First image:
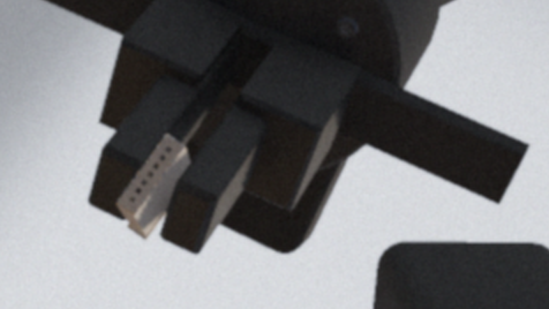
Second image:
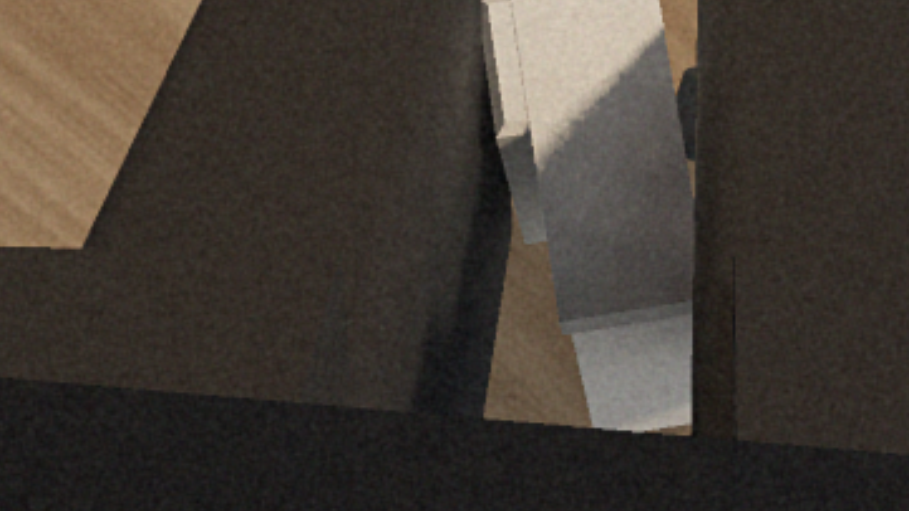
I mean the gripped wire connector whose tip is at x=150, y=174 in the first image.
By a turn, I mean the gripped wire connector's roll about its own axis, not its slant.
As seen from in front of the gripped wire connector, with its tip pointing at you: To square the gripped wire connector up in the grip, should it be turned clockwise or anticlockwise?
anticlockwise
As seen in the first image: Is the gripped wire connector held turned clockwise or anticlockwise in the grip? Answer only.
clockwise
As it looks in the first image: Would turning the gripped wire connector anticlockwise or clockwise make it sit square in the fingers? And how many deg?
10 deg anticlockwise
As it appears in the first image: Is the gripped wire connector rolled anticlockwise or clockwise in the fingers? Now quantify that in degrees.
10 deg clockwise
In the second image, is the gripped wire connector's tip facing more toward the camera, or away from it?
away
